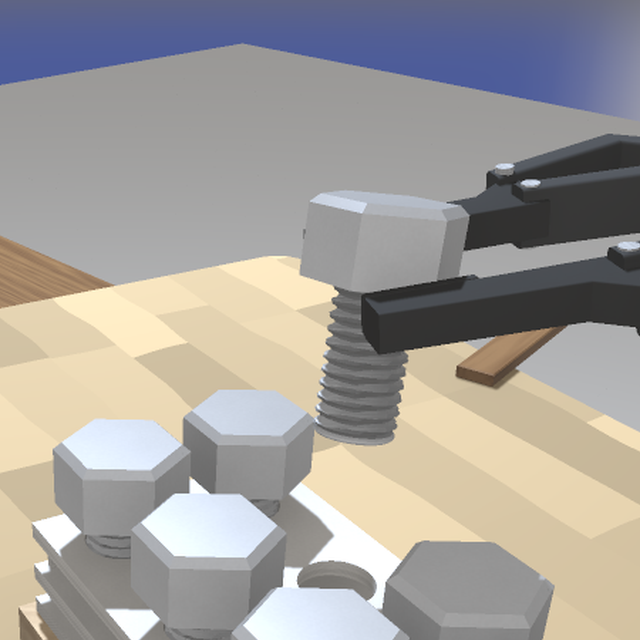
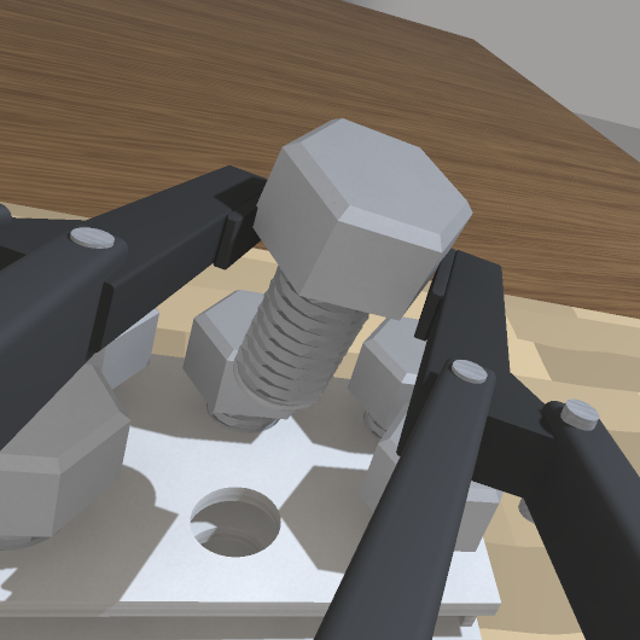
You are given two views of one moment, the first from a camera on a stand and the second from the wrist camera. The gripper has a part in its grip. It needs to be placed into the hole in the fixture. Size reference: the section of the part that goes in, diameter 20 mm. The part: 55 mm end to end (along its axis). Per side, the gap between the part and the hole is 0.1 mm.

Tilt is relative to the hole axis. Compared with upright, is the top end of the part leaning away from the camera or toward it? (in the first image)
away
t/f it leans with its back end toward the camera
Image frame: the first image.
false
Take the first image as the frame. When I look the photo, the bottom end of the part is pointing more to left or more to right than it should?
left
